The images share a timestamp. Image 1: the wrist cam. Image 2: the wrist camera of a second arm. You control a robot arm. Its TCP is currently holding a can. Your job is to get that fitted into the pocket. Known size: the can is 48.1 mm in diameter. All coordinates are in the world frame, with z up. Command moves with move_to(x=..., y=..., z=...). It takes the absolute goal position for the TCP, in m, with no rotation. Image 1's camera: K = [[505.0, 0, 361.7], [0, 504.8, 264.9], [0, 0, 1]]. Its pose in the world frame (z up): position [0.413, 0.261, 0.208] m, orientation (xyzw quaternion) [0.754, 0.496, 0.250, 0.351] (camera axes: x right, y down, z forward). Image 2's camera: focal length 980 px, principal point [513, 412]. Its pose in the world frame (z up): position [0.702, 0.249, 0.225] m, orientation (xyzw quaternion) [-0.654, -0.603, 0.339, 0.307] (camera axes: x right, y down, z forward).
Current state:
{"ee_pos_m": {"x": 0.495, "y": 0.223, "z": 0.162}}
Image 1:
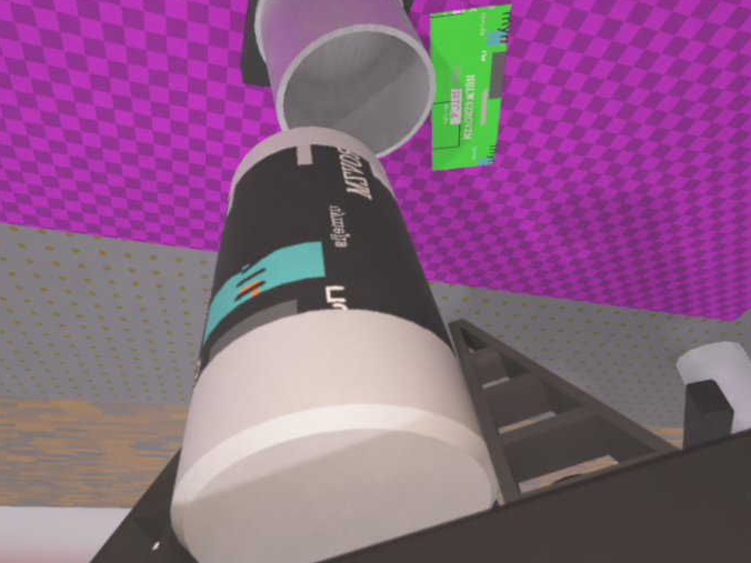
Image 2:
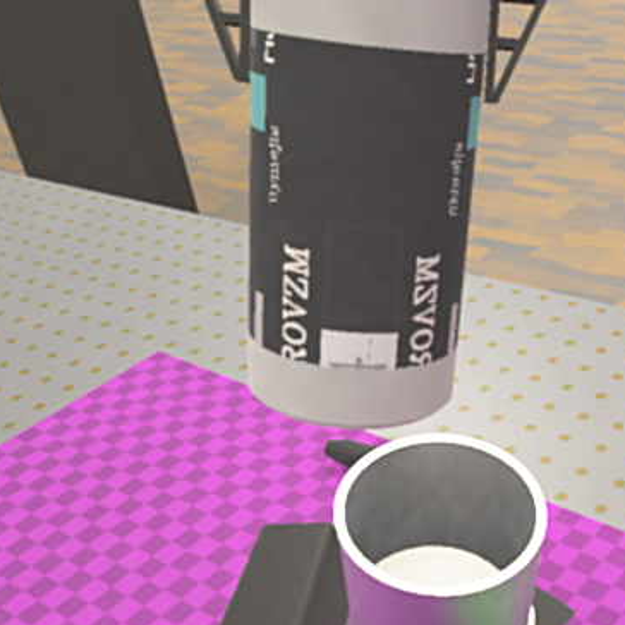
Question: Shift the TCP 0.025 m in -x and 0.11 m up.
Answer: move_to(x=0.470, y=0.223, z=0.272)

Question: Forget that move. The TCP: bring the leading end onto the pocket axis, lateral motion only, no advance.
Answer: move_to(x=0.499, y=0.246, z=0.158)
